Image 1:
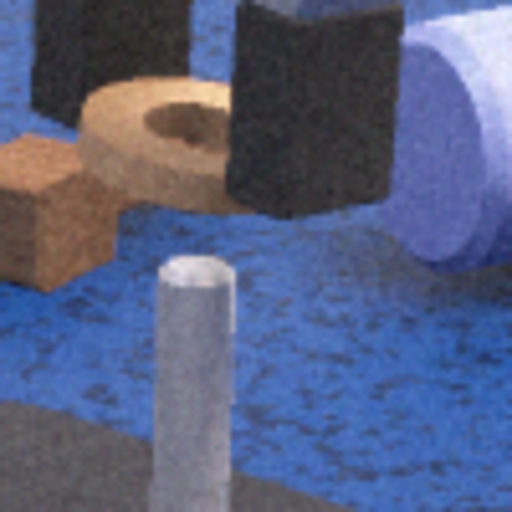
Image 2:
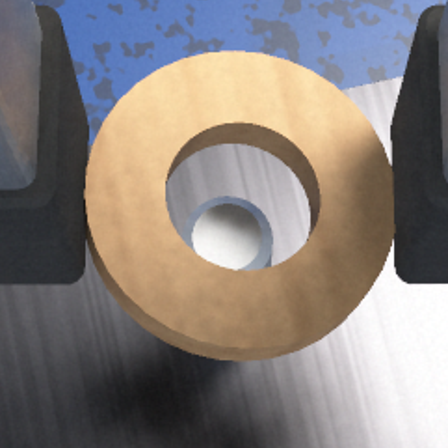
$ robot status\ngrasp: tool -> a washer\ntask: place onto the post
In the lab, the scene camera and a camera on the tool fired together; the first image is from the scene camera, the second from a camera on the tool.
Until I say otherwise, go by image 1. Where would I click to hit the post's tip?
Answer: (197, 264)

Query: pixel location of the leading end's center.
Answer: (195, 166)

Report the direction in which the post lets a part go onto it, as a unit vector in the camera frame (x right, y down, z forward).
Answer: [0.01, 0.85, 0.53]

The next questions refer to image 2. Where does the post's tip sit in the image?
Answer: (227, 237)

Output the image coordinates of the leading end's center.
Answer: (235, 214)

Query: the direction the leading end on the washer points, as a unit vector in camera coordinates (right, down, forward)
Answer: [-0.14, 0.28, 0.95]

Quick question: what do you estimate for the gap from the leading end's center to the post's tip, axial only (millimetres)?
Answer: 10.3 mm

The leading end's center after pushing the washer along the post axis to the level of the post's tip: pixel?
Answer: (236, 250)

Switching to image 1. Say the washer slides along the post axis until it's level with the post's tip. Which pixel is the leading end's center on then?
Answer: (192, 269)

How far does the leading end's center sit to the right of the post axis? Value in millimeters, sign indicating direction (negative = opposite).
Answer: -0.5

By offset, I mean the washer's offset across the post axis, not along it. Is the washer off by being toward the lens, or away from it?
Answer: Toward the lens, 1.3 mm.

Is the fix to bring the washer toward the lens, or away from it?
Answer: Away from the lens, 1.3 mm.

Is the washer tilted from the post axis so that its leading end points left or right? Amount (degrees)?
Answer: Left, 7.5°

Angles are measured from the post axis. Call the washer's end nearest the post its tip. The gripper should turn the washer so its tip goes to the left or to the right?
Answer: So the tip goes to the right.
